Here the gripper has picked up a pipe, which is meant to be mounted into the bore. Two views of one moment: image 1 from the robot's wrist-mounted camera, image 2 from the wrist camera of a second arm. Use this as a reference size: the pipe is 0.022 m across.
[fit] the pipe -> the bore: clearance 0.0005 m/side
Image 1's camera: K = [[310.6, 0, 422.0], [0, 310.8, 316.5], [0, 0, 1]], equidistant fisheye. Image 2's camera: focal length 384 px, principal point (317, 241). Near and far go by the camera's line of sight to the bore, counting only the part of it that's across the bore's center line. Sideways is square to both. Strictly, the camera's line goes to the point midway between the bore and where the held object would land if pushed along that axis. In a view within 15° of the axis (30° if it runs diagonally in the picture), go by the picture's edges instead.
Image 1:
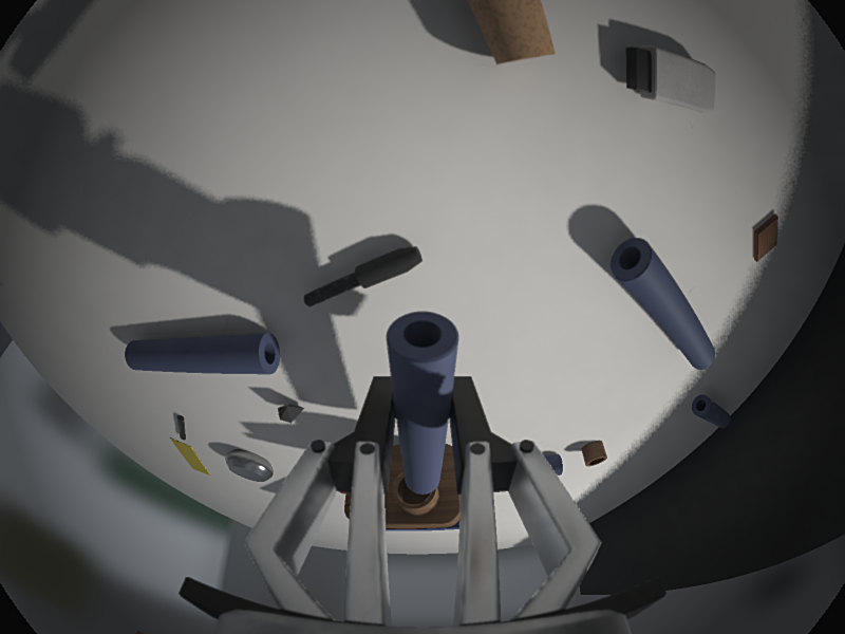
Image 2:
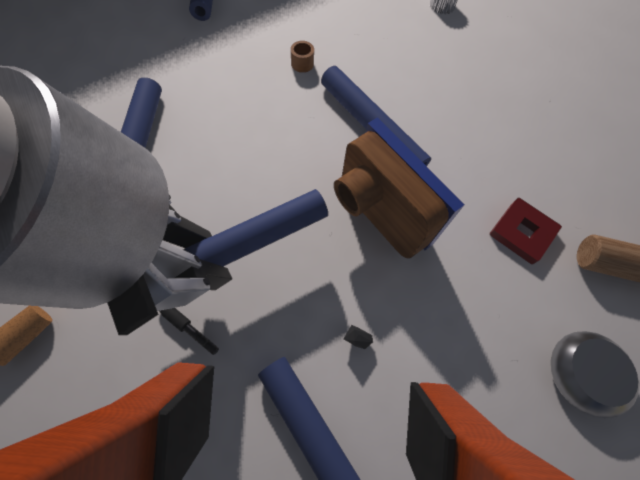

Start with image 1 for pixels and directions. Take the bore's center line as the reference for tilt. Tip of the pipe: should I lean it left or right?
Right.
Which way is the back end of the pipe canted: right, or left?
It's canted right.
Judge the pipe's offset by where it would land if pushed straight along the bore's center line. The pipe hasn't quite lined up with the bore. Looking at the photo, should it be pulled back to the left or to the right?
It should be pulled back to the left.
